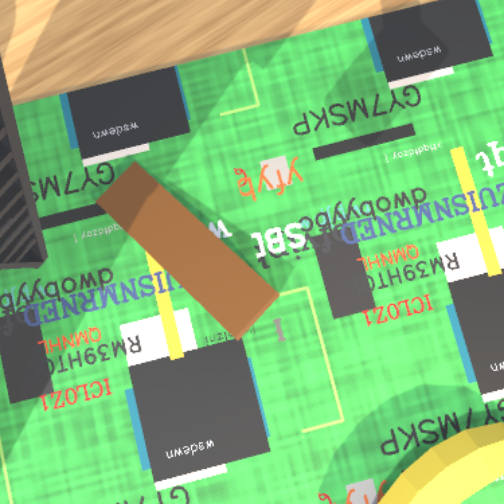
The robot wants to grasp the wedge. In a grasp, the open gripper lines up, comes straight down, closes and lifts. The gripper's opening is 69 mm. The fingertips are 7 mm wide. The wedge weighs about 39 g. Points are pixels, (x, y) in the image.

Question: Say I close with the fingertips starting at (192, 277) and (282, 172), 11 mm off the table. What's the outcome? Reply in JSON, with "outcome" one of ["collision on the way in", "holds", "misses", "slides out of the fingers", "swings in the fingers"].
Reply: {"outcome": "collision on the way in"}
